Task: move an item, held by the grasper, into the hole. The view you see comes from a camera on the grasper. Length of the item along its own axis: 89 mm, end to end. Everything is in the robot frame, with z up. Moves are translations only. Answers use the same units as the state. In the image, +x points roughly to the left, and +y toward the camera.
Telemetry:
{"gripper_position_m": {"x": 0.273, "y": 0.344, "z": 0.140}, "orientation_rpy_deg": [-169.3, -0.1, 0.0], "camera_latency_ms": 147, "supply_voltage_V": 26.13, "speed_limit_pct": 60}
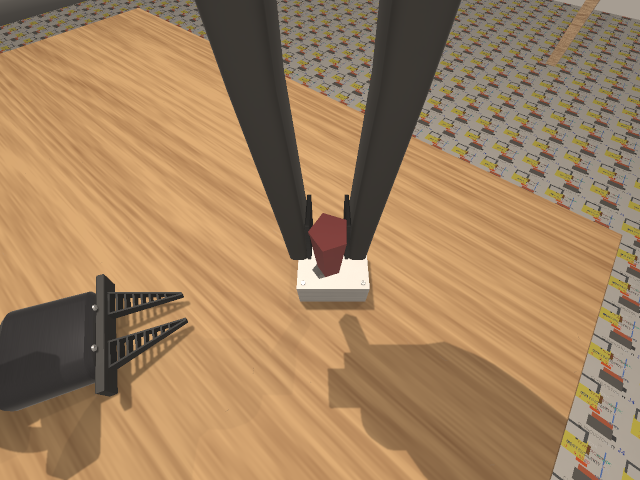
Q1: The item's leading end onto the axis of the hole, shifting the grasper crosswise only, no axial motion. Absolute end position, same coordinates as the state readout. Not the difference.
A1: {"x": 0.279, "y": 0.326, "z": 0.140}
